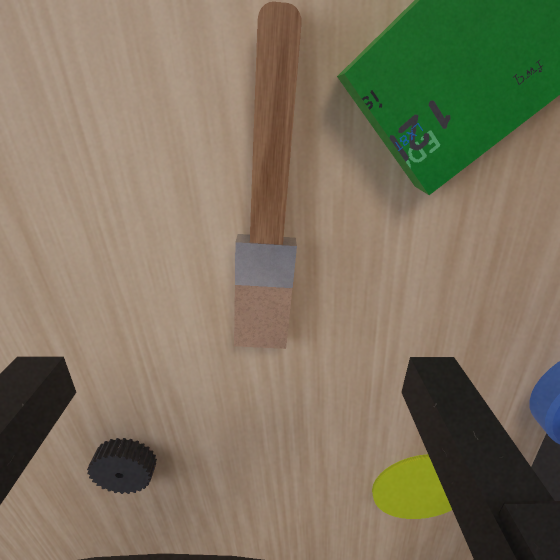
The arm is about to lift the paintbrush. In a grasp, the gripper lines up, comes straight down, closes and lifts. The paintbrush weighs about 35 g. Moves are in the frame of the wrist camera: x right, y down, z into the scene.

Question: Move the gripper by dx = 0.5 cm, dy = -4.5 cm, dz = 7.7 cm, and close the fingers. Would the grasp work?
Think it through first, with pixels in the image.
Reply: Open fingertips: (170, 248) and (361, 250)
Their height above the table: 1.5 cm
Way in: clear.
Between the pads: nothing. They close 0.2 cm short of it.
Answer: No

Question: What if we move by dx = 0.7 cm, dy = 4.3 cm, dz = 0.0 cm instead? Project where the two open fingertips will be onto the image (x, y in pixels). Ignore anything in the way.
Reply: (95, 514) and (427, 512)

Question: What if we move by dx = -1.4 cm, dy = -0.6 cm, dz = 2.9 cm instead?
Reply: (80, 337) and (341, 338)

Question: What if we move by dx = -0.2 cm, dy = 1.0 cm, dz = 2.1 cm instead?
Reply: (102, 385) and (379, 385)
